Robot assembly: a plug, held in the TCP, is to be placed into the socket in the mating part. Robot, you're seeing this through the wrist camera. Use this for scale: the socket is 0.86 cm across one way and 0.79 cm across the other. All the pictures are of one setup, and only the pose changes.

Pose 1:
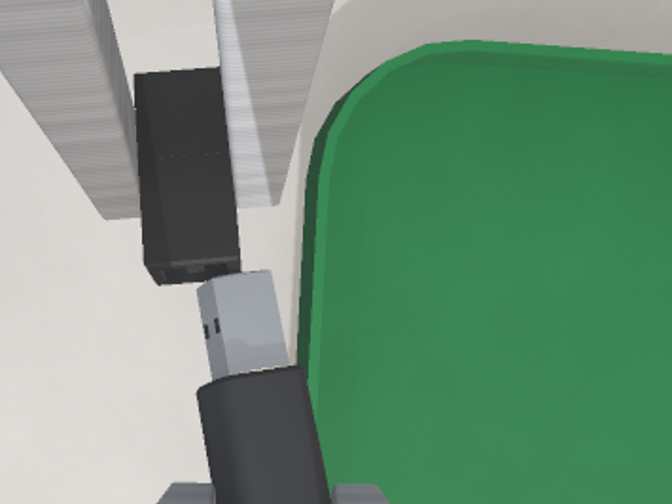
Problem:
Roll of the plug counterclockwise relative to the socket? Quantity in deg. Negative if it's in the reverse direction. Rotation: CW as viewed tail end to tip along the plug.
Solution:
-24
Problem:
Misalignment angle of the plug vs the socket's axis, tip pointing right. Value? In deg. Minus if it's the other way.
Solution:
-6
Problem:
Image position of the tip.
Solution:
(231, 279)
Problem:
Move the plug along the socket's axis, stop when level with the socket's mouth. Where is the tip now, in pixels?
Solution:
(230, 275)
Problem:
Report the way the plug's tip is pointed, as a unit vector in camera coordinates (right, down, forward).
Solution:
[-0.19, -0.95, 0.24]
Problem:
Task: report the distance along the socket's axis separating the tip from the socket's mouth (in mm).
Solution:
0.6 mm

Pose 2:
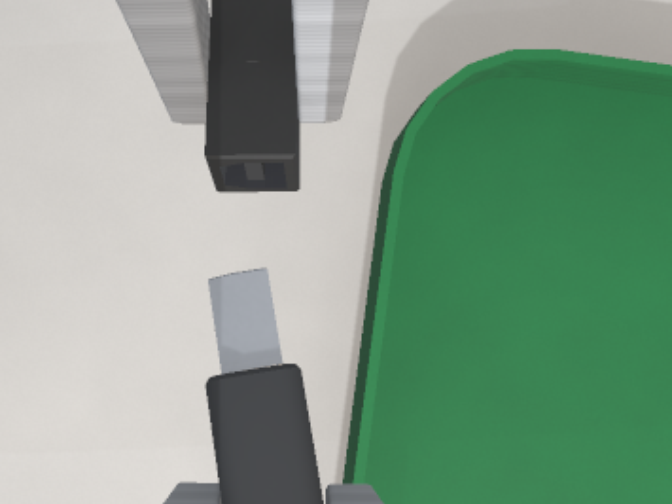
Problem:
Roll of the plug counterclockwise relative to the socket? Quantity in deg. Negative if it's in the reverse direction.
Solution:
-4
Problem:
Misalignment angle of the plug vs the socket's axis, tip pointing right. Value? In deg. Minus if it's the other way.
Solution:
-10
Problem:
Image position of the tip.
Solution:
(238, 279)
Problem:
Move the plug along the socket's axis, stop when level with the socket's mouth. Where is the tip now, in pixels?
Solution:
(241, 185)
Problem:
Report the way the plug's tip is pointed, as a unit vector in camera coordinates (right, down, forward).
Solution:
[-0.16, -0.95, 0.28]
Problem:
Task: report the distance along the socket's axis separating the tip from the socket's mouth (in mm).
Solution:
12.4 mm

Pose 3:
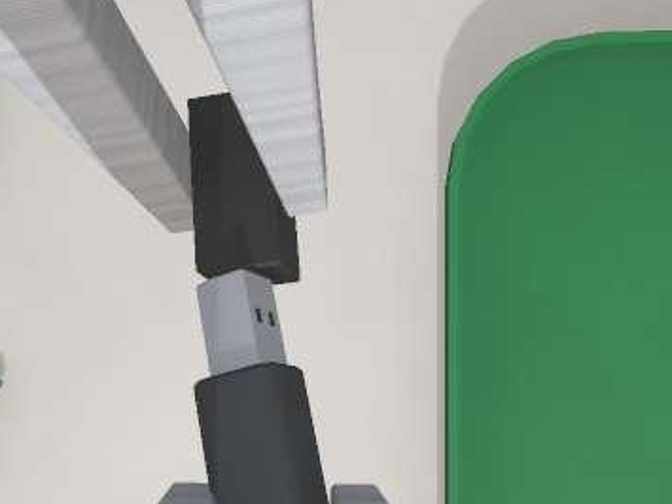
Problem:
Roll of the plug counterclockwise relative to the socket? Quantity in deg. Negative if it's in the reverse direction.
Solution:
12
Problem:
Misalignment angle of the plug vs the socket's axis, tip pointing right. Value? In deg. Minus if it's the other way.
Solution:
-6
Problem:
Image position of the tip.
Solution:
(231, 281)
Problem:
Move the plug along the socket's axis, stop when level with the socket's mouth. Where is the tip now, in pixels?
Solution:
(230, 271)
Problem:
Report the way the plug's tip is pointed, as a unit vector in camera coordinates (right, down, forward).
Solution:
[-0.18, -0.93, 0.32]
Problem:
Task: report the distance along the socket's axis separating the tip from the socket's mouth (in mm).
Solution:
1.2 mm

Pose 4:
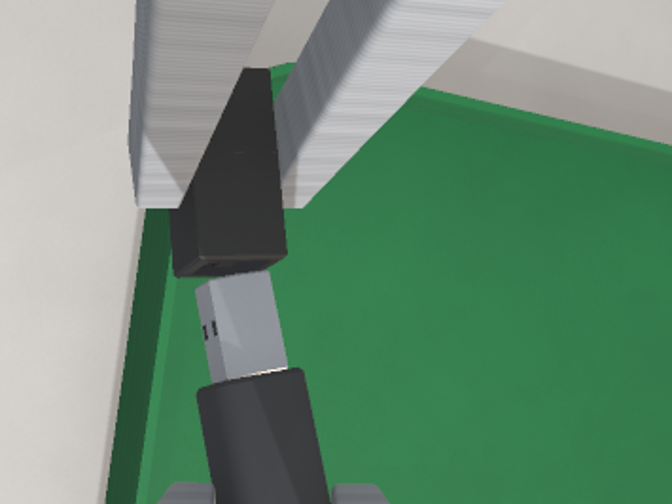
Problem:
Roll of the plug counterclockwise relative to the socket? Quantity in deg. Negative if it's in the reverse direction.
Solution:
-1
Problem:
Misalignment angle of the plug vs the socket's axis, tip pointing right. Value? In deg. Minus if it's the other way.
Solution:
-6
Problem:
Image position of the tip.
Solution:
(229, 279)
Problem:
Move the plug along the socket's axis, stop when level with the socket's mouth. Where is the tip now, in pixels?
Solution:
(228, 268)
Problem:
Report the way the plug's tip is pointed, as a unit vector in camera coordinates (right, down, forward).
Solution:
[-0.20, -0.96, 0.19]
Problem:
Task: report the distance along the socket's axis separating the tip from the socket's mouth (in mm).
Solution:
1.4 mm

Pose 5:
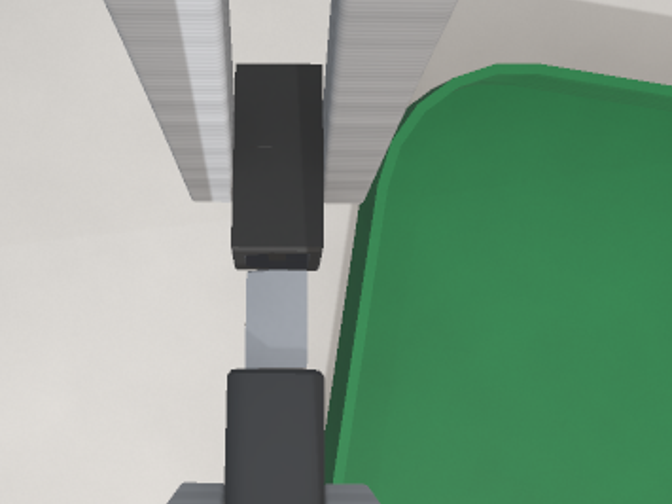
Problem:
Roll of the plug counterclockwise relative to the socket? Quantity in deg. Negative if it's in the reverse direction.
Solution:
0
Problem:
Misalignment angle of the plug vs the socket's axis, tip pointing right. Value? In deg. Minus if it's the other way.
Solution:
0
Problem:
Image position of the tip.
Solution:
(276, 275)
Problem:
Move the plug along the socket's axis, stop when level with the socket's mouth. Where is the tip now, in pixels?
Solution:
(277, 261)
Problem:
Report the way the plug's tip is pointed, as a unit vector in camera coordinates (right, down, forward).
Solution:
[0.01, -0.96, 0.26]
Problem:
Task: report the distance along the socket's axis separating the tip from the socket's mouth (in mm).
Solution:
1.8 mm

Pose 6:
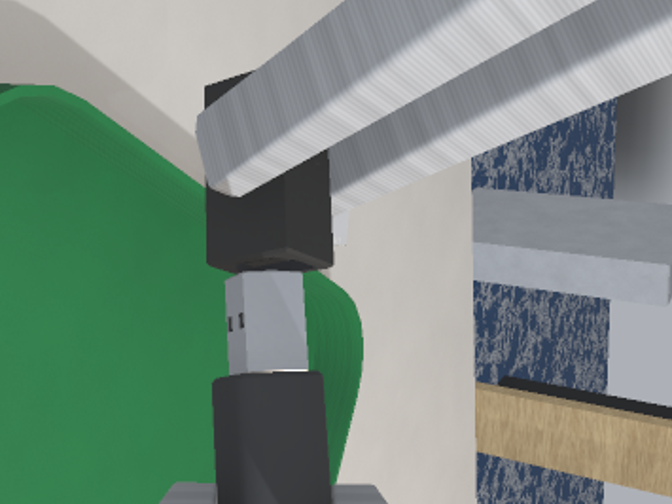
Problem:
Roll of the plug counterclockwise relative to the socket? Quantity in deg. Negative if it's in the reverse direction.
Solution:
32
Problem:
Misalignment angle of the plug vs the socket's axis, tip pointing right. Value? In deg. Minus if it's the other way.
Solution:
-2
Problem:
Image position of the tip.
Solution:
(260, 275)
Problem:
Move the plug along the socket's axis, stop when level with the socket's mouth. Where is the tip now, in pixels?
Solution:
(260, 266)
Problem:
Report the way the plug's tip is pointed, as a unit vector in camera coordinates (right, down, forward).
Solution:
[-0.06, -0.98, 0.21]
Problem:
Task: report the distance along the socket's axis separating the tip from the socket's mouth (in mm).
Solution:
1.2 mm

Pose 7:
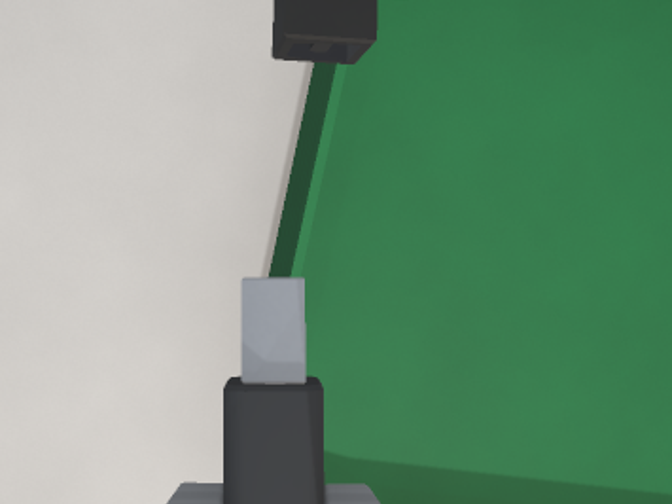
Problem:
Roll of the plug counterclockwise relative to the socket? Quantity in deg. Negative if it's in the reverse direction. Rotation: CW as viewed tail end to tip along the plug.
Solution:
7
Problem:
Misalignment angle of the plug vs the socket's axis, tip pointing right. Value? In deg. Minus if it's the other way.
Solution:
-2
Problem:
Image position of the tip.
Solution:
(272, 277)
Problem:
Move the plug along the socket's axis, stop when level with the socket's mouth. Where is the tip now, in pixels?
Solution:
(281, 45)
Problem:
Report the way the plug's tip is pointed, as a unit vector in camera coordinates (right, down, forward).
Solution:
[0.00, -1.00, 0.06]
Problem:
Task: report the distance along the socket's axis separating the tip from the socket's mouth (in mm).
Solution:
27.7 mm

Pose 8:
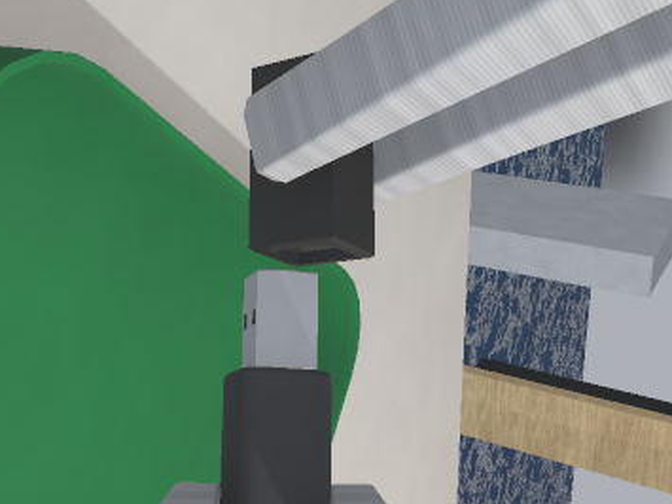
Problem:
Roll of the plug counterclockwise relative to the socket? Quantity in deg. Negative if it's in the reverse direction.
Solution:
40
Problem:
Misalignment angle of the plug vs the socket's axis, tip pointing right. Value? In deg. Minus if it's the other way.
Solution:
1
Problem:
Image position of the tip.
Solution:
(279, 276)
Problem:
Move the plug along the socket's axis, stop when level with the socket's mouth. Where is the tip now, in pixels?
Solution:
(279, 257)
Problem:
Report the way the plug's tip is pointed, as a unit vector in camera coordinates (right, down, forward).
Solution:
[0.02, -0.96, 0.28]
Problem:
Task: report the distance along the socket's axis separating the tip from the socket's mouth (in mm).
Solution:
2.3 mm
